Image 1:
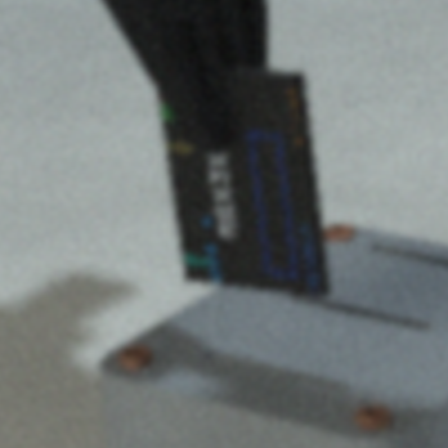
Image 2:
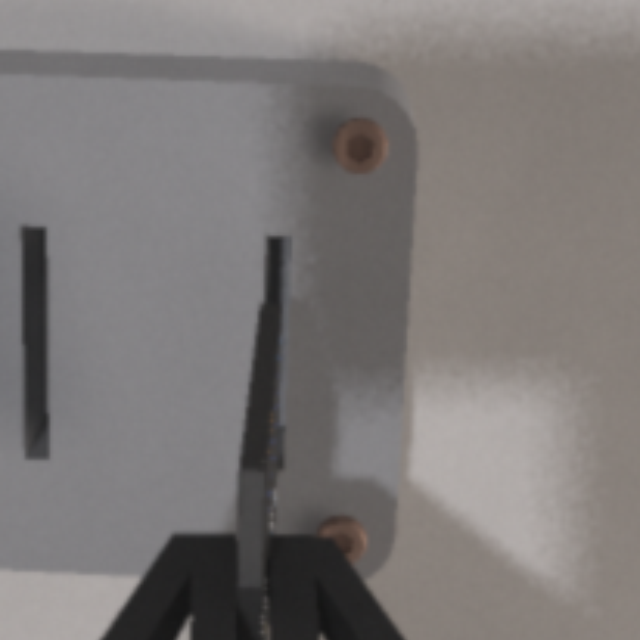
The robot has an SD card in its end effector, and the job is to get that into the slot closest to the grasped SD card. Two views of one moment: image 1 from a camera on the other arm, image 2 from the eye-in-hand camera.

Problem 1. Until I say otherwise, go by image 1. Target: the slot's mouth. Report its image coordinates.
(273, 369)
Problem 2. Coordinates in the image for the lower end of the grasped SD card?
(257, 287)
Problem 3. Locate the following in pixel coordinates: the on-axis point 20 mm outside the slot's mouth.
(267, 241)
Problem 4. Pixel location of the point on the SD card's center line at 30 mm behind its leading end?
(229, 83)
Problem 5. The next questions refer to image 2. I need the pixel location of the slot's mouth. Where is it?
(274, 355)
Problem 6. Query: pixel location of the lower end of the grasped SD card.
(267, 422)
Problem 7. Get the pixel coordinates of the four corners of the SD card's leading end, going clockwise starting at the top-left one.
(259, 302), (283, 303), (275, 535), (253, 534)
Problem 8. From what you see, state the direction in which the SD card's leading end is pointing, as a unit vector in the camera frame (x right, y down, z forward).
[0.07, -0.42, 0.91]
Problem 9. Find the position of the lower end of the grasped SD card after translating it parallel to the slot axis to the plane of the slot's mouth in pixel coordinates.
(273, 377)
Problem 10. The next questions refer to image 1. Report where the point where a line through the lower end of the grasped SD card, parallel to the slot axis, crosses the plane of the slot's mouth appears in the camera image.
(261, 366)
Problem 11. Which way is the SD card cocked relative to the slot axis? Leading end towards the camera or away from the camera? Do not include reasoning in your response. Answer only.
towards
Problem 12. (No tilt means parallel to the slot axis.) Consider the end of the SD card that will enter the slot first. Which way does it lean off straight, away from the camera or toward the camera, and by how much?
Toward the camera, 3°
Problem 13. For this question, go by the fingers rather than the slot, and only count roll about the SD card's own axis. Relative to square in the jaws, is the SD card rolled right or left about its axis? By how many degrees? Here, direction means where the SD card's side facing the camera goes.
0°
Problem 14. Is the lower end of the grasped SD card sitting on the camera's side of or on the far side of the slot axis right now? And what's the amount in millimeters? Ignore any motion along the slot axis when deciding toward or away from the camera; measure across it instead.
far side, 1.4 mm
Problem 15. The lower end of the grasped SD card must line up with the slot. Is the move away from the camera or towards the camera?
towards
